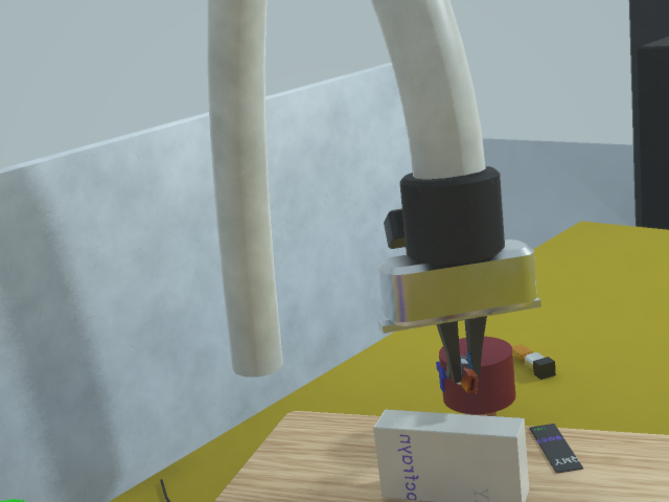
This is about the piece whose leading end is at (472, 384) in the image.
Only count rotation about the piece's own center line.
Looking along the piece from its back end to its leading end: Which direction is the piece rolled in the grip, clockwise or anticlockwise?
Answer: Anticlockwise
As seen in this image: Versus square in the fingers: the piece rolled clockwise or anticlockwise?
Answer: Clockwise
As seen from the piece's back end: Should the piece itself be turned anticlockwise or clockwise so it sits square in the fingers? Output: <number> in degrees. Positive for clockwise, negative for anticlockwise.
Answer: 12
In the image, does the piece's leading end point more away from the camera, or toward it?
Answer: Toward
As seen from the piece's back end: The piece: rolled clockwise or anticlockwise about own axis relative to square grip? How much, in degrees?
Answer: 12° anticlockwise
